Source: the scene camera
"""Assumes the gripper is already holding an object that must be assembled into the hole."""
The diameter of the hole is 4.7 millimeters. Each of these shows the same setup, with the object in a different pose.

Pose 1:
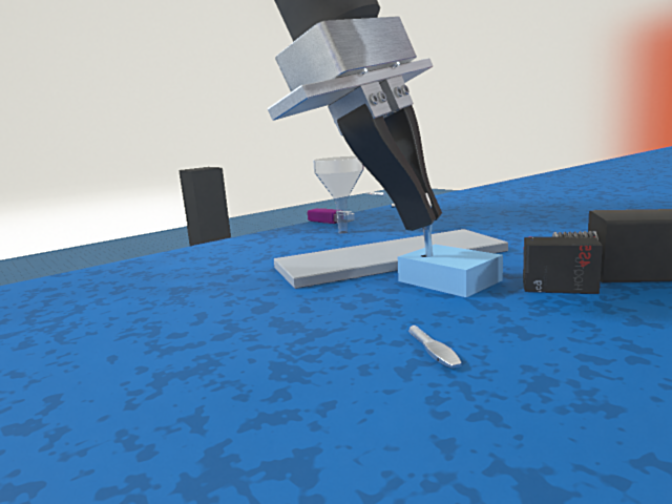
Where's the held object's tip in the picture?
(429, 255)

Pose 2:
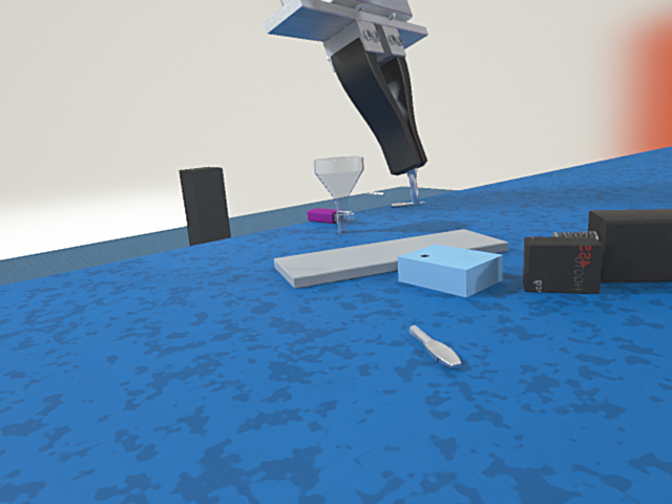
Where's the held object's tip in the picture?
(416, 203)

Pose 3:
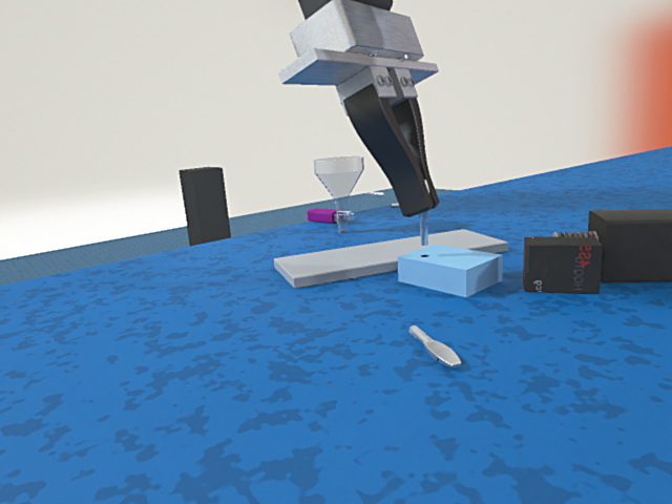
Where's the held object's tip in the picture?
(424, 244)

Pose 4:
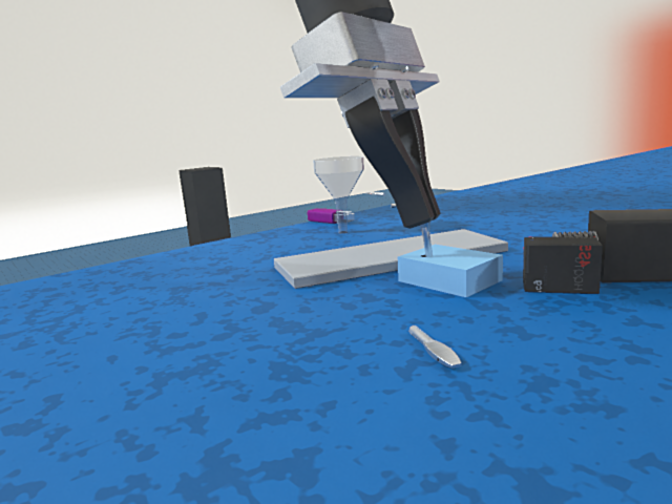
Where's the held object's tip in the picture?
(429, 255)

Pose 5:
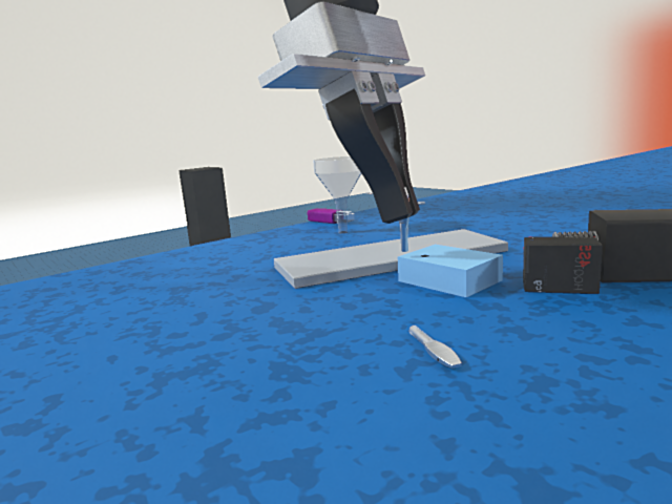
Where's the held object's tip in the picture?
(404, 250)

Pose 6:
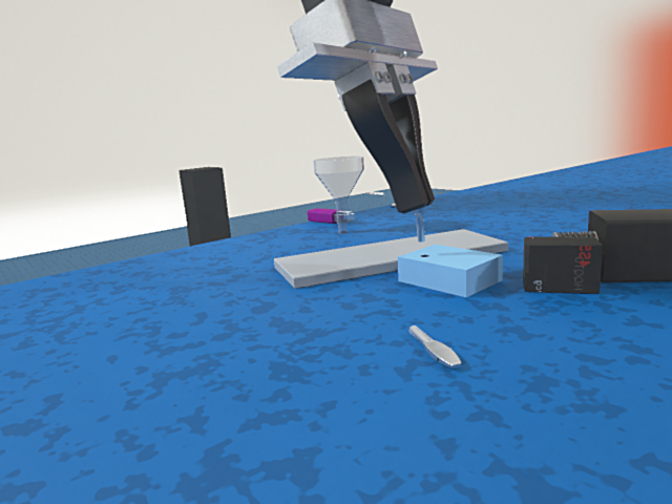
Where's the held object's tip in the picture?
(421, 241)

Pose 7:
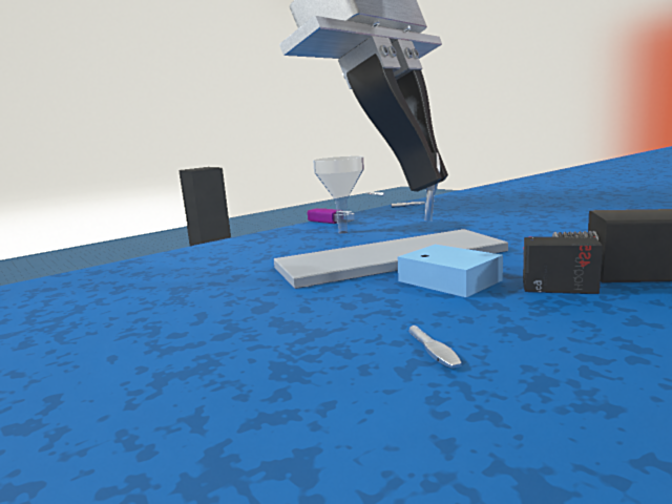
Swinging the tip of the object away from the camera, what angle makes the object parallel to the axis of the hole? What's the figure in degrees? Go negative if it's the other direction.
2
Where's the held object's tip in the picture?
(428, 220)

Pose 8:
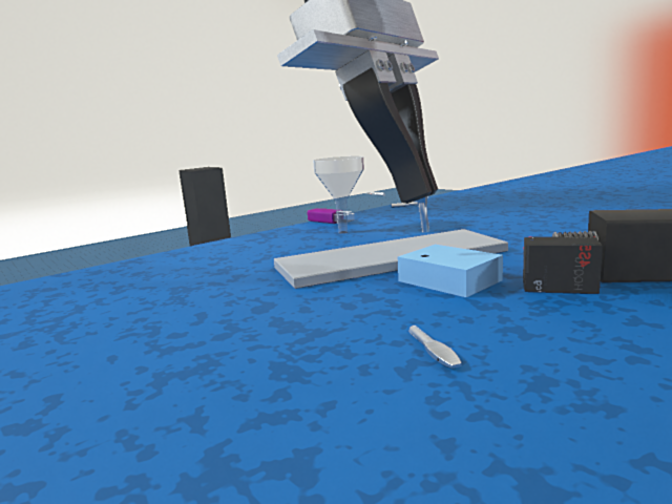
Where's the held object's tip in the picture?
(426, 231)
